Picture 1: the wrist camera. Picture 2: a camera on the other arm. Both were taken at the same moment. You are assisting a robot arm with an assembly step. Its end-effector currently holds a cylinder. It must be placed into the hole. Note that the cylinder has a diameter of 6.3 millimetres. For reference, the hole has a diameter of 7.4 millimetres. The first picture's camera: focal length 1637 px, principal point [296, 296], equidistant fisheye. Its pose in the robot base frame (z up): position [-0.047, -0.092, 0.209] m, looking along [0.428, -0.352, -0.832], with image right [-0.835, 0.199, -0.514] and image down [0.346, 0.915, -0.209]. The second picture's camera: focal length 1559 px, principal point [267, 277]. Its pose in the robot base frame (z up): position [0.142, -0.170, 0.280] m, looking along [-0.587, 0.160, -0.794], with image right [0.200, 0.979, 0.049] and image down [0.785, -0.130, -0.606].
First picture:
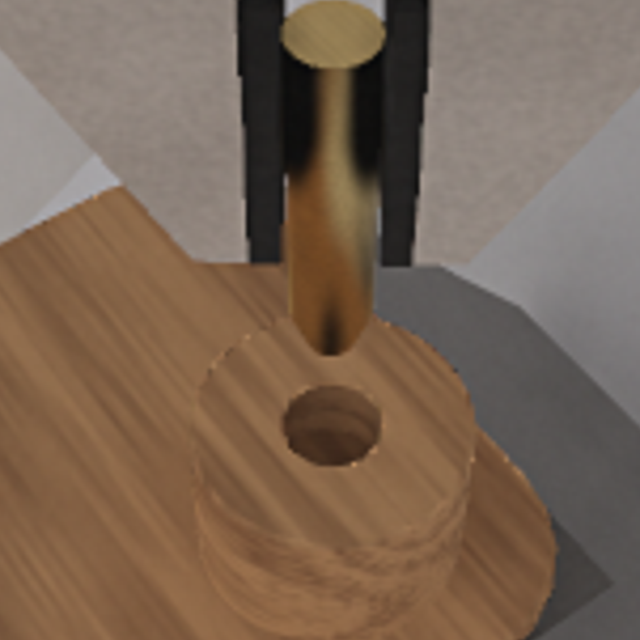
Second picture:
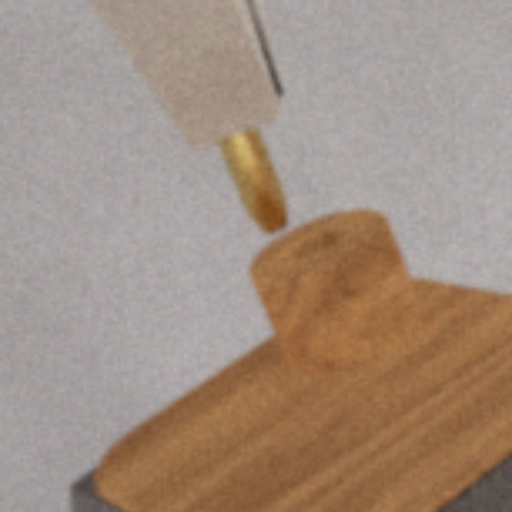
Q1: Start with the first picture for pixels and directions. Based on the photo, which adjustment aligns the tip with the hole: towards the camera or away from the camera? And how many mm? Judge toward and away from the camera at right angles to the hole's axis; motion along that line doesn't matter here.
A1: Towards, 4.8 mm
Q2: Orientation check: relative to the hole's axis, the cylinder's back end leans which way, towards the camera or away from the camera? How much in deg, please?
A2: Towards, 1°
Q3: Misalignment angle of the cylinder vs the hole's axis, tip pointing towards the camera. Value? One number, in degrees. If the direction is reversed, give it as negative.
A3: -1
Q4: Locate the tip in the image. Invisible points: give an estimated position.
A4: [330, 336]
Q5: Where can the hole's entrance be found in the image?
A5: [332, 423]
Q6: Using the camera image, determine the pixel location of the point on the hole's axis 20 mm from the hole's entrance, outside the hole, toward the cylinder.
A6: [335, 250]
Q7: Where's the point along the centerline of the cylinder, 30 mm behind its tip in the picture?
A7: [333, 39]
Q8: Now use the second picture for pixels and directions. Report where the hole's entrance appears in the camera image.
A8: [317, 243]
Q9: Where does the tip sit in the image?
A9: [275, 228]
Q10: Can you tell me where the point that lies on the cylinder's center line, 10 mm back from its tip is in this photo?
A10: [250, 166]
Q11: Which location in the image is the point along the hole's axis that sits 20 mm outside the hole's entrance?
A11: [267, 120]
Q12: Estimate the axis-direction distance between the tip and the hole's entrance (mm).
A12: 4.5 mm
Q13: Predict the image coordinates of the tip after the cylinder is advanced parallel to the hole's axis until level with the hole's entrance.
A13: [286, 255]
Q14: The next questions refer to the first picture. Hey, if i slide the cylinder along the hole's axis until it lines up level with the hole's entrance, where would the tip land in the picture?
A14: [330, 371]
